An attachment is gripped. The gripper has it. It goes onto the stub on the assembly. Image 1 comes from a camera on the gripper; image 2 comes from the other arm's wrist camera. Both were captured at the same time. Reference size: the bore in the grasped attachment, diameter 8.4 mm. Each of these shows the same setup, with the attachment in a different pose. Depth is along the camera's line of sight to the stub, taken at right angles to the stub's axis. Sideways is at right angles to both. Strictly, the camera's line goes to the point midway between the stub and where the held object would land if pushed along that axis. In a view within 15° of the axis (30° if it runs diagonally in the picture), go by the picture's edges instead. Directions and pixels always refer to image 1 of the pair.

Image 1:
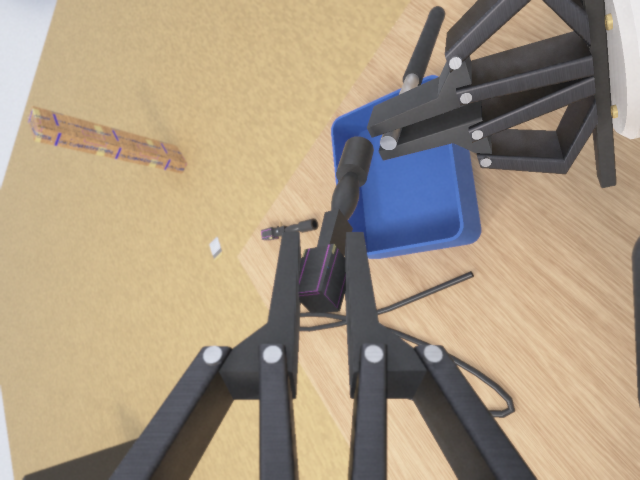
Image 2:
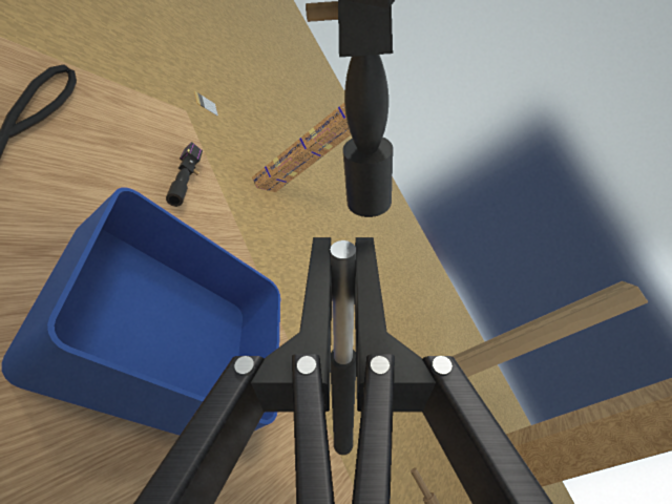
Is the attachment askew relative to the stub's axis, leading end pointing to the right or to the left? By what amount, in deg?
6° left
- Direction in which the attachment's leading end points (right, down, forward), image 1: [0.22, -0.77, 0.60]
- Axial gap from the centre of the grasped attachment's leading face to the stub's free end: 11.3 mm

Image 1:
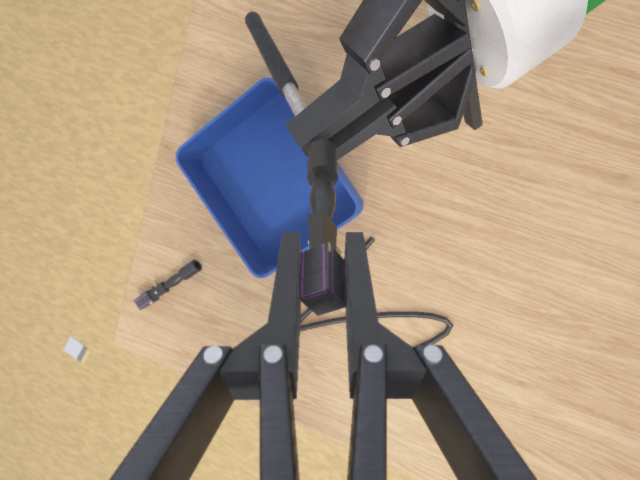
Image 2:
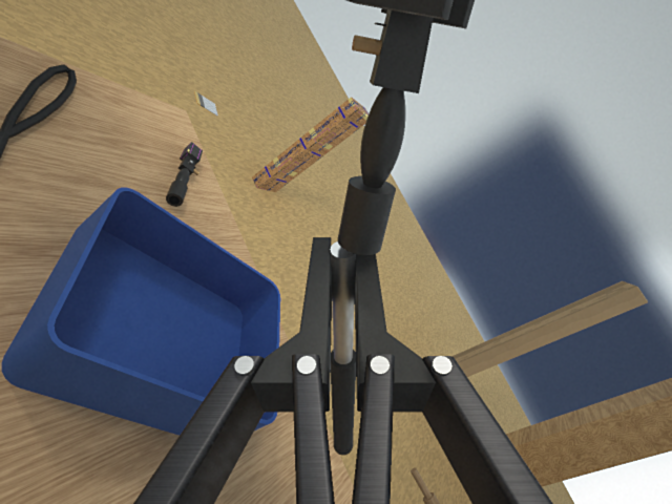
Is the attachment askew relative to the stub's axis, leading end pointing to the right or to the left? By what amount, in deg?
16° right
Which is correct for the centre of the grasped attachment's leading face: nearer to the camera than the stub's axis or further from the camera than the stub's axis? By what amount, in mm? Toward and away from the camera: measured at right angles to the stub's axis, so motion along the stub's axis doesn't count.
4.7 mm nearer
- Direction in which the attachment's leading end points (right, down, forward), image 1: [-0.01, -0.76, 0.65]
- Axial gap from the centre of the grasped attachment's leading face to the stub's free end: 2.6 mm
